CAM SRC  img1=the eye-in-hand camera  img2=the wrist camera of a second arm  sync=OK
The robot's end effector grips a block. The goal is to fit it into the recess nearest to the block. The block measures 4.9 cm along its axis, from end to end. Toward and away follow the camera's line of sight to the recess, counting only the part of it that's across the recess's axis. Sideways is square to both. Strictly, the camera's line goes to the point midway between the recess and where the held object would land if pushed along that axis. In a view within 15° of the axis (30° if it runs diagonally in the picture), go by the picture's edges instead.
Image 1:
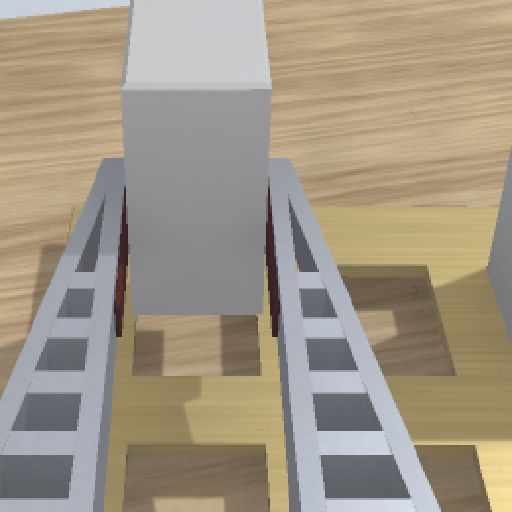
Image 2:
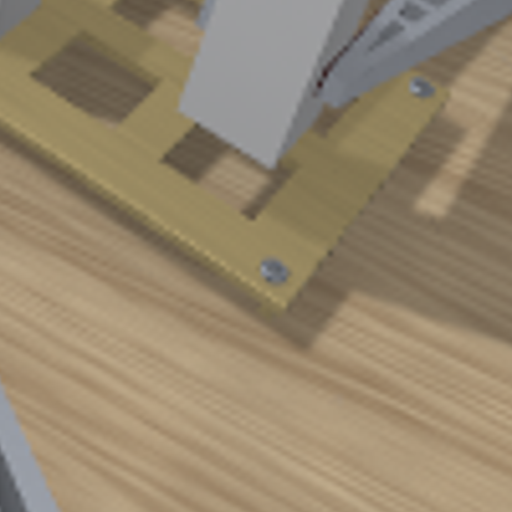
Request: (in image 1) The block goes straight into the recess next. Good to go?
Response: Yes. It's lined up and straight, so guide it straight in.
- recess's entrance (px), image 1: [196, 317]
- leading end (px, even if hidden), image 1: [197, 261]
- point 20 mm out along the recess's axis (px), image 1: [196, 238]
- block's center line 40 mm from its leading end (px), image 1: [196, 83]
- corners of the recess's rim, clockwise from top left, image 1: [139, 264], [254, 264], [261, 376], [131, 375]
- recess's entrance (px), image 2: [230, 162]
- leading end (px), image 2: [247, 115]
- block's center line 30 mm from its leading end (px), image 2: [290, 6]
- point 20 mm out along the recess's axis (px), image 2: [256, 94]
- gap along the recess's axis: 14 mm
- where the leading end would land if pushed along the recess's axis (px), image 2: [229, 162]
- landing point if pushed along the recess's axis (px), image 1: [197, 315]
